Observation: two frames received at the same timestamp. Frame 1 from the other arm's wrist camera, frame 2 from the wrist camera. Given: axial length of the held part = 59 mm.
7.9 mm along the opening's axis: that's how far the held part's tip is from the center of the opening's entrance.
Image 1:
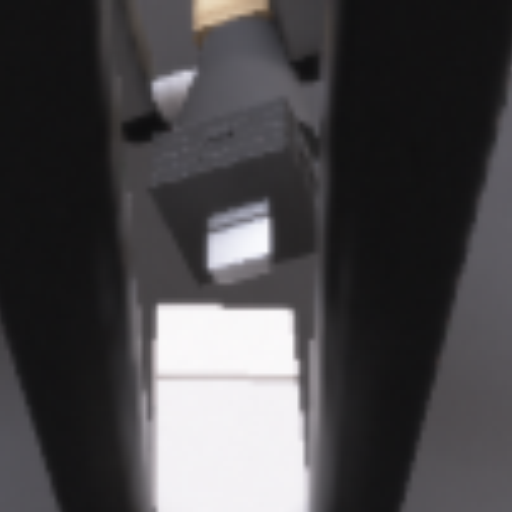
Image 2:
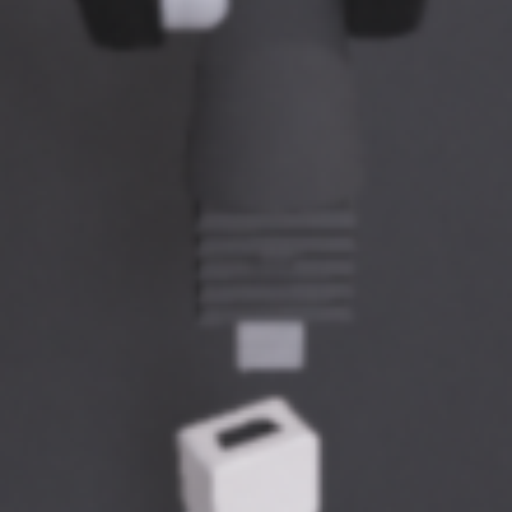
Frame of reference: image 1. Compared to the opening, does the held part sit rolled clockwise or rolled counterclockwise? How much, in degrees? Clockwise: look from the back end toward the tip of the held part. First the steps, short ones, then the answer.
Across its tip, its midline runs from [211, 278] to [272, 261]
Matched to the opening, that would run from [209, 268] to [274, 271]
So it's rolled about 25° clockwise
=> 25° clockwise
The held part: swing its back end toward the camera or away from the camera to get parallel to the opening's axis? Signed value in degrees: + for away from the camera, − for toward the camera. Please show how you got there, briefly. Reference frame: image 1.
Tip at [241, 269]
30 mm back along its center line: [241, 93]
If it were straight, that would be at [230, 100]
The difference has a component of 6.7 px toward the camera
At about 8.84 px/mm, that's 6.7 / 8.84 = 0.8 mm
Its back end leans asin(0.8 / 30) = 2° that way, so its tip points away from the camera
=> 2
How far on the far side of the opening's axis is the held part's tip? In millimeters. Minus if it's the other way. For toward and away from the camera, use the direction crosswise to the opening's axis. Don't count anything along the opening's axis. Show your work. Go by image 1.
Image 1: tip at [241, 269], opening at [221, 339]
Image 2: tip at [269, 361], opening at [246, 432]
Let g be the gap along the axis, d the offset away from image 1's camera, and s the offset to the right in image 1
s ≈ 1.9 mm
In image 1 it looks 5.7 mm out along the axis: 0.6 g - 0.8 d + 0.01 s = 5.7
In image 2 it looks 5.9 mm out along the axis: 0.79 g + 0.58 d + 0.2 s = 5.9
Solving: g = 7.9 mm, d = -1.2 mm
=> -1.2
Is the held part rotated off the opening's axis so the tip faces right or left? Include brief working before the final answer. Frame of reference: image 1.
Tip at [241, 269]
30 mm back along its center line: [241, 93]
If it were straight, that would be at [230, 100]
The difference has a component of 10.9 px right
At about 10.93 px/mm, that's 10.9 / 10.93 = 1.0 mm
Its back end leans asin(1.0 / 30) = 2° that way, so its tip points left
=> Left
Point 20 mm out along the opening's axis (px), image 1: [215, 207]
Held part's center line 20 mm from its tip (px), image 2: [272, 150]
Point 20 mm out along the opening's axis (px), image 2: [237, 235]
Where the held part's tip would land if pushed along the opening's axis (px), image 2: [272, 435]
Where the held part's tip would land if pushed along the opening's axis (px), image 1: [245, 325]
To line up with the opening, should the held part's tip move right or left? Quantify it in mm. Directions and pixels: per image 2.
2.2 mm left
